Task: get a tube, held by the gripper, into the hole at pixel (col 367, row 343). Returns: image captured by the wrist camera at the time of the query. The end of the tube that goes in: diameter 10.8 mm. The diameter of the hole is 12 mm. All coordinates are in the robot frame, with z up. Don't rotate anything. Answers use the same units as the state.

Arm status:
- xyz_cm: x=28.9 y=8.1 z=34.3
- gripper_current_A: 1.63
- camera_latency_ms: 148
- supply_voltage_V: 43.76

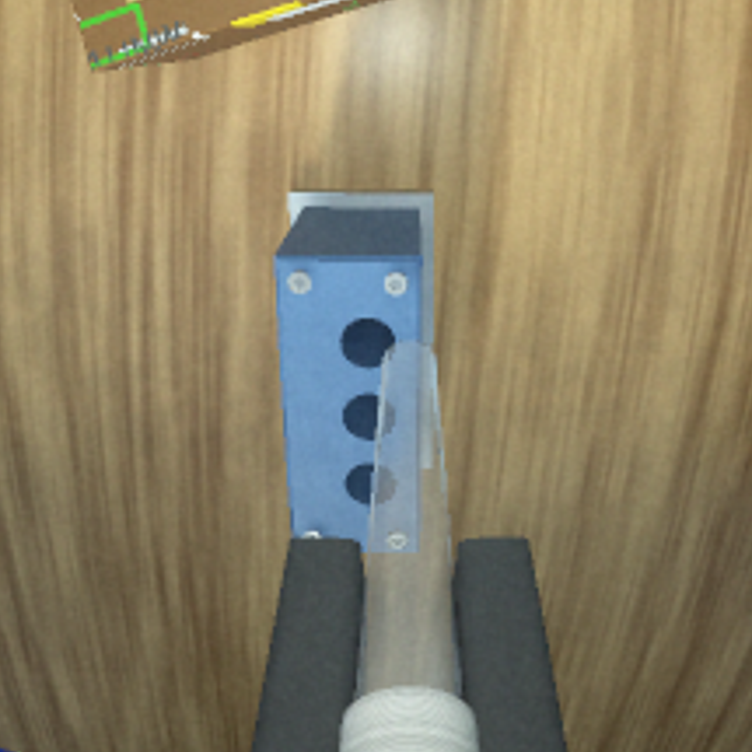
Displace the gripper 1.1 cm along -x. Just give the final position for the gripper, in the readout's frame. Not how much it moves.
x=27.8 y=8.1 z=34.3
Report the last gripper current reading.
1.63 A
